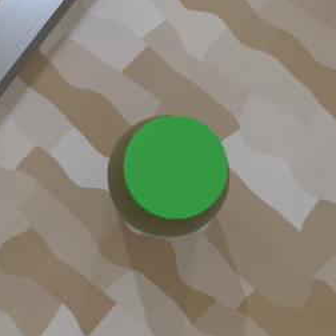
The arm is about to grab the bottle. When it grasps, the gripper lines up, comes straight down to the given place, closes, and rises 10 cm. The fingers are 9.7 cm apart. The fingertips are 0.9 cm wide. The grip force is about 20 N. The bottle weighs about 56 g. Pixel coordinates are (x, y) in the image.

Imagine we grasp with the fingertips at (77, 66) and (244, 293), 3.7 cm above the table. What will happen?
It's held firmly, and lifts cleanly.
